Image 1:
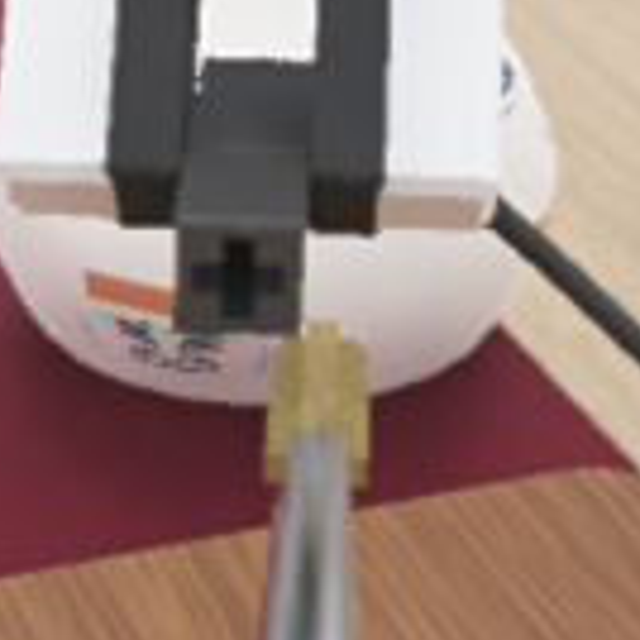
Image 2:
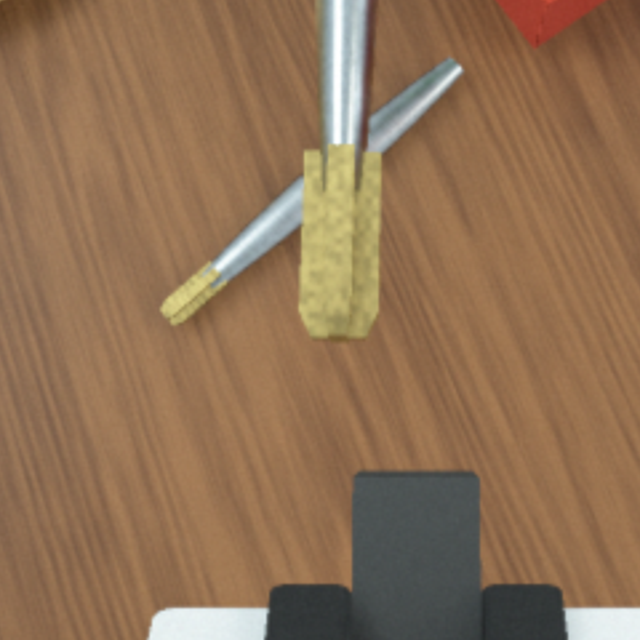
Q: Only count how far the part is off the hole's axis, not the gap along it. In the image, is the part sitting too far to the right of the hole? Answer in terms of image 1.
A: Yes

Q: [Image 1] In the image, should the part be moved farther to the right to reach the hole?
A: No

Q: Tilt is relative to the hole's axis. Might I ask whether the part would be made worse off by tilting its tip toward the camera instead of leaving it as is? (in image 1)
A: Yes

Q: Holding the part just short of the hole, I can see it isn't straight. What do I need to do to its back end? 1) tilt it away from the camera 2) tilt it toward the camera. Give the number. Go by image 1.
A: 2

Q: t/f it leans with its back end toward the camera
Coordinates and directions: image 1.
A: false
